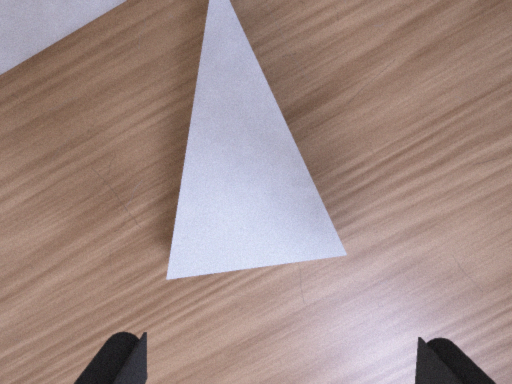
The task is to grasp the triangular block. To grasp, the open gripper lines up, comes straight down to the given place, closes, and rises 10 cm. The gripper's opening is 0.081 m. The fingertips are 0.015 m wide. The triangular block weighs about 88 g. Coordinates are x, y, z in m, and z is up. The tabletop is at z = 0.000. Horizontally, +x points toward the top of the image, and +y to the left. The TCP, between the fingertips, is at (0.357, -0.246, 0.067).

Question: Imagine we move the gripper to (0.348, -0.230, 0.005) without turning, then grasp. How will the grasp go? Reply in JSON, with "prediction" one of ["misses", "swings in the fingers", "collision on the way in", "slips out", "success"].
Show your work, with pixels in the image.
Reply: Open fingertips: (151, 302) and (325, 305)
Their height above the table: 0.005 m
Way in: clear.
Between the pads: nothing. They close 0.009 m to the side of it.
Answer: {"prediction": "misses"}

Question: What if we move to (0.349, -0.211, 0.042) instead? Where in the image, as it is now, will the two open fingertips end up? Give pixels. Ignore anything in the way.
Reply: (74, 338) and (293, 342)

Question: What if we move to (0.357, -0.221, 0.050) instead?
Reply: (89, 329) and (324, 333)

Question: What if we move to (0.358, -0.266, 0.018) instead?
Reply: (227, 290) and (414, 294)

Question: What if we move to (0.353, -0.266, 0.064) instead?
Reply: (215, 362) and (475, 367)

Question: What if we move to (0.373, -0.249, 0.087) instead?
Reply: (137, 335) and (469, 341)

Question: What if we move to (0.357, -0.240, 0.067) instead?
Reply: (127, 355) and (396, 360)
